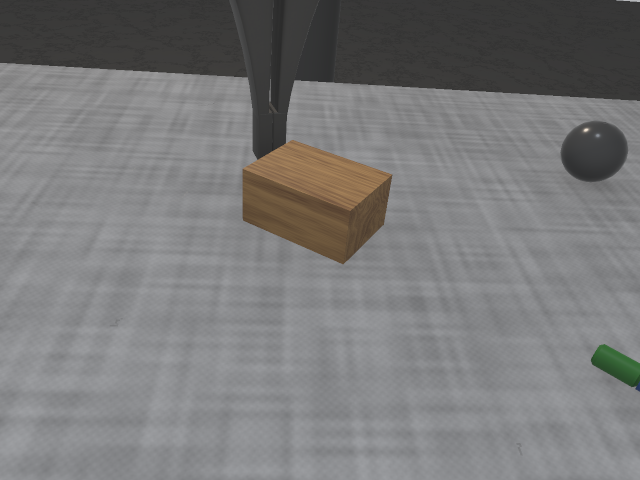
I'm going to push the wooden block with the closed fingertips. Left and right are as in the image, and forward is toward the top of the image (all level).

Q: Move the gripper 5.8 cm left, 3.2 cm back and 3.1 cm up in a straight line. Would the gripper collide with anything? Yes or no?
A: No
